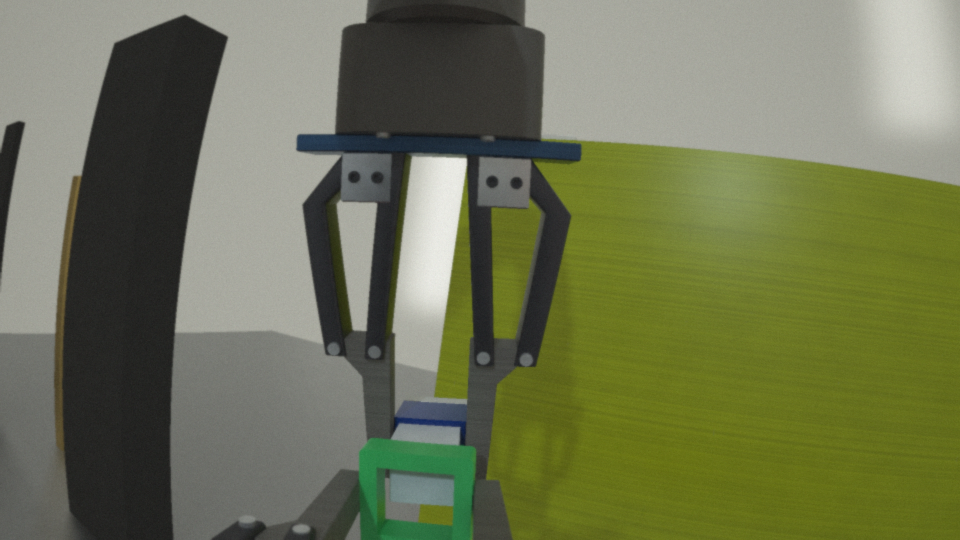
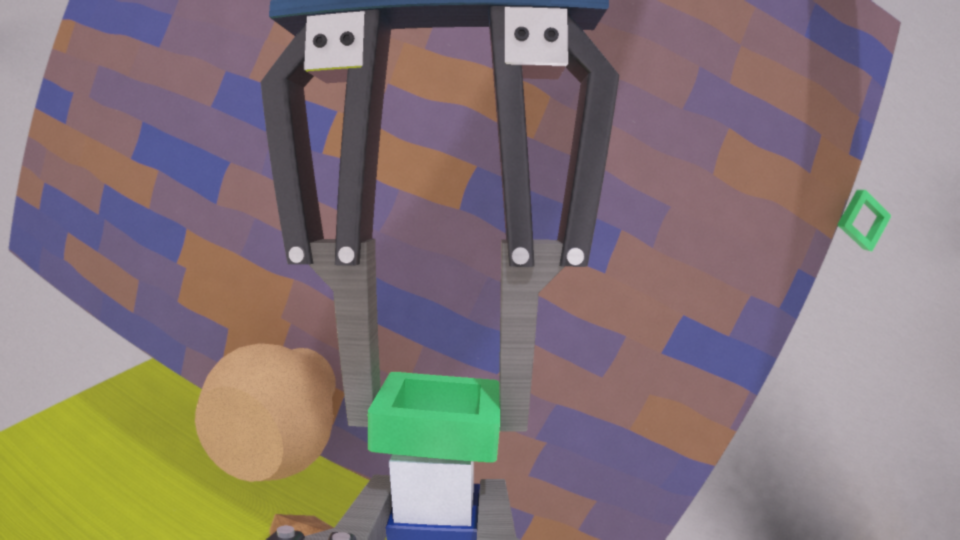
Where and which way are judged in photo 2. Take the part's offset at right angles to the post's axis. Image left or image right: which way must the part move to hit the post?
Image left

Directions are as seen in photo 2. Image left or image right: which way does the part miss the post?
Image right

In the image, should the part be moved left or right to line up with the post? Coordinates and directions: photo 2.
Left

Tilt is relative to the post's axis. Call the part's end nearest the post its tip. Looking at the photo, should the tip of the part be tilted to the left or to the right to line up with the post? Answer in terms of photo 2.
To the right.

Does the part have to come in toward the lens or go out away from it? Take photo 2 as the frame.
in

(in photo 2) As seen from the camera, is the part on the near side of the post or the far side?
far
